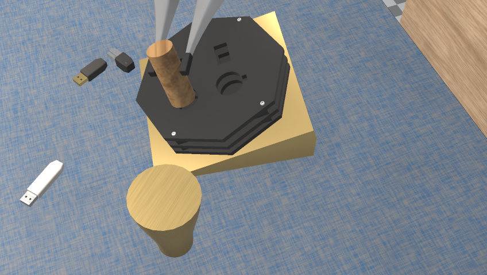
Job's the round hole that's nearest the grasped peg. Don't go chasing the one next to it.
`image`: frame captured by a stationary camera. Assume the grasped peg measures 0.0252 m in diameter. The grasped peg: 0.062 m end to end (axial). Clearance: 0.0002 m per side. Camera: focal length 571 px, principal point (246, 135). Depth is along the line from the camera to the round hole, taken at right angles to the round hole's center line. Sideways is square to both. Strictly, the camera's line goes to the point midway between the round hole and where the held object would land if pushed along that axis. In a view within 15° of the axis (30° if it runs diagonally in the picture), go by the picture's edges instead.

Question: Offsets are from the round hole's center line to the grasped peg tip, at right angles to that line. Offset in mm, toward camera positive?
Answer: 3.6 mm

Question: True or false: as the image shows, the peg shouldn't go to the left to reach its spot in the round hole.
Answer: True

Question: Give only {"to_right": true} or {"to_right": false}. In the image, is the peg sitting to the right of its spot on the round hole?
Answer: {"to_right": false}

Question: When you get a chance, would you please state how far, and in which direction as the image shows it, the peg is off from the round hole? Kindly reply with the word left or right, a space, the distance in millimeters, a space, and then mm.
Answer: left 2.4 mm

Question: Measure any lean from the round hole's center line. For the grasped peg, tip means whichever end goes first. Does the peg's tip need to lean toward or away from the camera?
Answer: It needs to lean away from the camera.

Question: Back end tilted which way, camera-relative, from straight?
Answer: Away from the camera.

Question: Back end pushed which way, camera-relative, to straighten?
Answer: Toward the camera.

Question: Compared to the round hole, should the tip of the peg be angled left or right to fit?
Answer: Right.

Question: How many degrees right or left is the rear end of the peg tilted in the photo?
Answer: 7° right.

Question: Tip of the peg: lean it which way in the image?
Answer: Right
